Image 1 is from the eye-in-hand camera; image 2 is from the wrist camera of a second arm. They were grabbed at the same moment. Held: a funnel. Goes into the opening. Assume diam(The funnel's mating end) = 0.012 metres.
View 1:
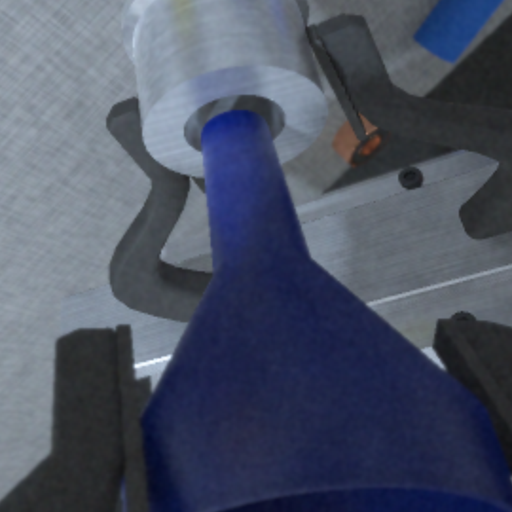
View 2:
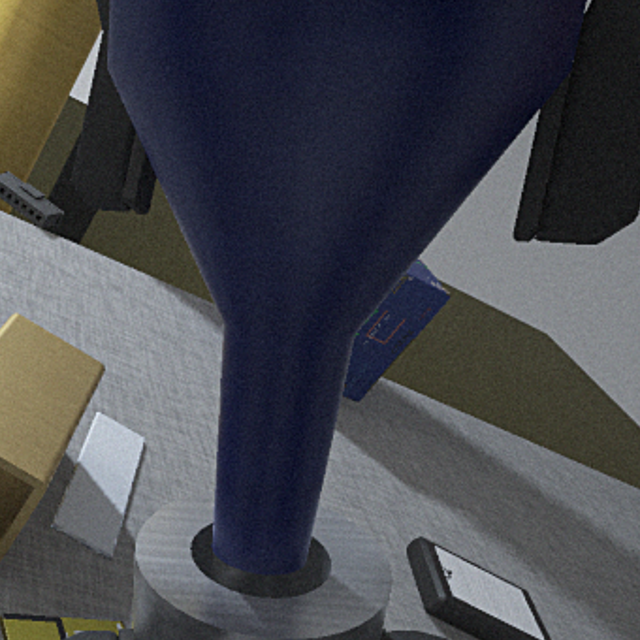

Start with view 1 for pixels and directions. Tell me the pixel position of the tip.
[234, 134]
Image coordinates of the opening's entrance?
[234, 126]
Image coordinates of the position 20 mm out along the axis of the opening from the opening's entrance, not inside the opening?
[259, 251]
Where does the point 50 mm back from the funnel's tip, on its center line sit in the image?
[309, 497]
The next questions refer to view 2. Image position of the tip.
[258, 551]
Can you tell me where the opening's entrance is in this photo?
[259, 554]
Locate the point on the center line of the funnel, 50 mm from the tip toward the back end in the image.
[328, 19]
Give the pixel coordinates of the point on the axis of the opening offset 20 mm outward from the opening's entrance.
[282, 380]
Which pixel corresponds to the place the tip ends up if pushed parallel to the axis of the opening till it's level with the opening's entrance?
[257, 557]
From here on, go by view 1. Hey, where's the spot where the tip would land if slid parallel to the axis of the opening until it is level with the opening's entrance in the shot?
[233, 129]
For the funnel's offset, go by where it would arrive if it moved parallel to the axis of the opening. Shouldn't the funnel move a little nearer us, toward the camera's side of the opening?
Yes
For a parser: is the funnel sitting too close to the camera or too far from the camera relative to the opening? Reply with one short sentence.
It is too far from the camera.
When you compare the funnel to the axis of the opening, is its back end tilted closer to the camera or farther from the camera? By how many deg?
closer, 7.8°
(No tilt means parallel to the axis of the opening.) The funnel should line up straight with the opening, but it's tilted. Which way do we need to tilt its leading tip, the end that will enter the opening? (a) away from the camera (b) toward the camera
b
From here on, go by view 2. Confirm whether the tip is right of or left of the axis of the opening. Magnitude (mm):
left, 0.2 mm
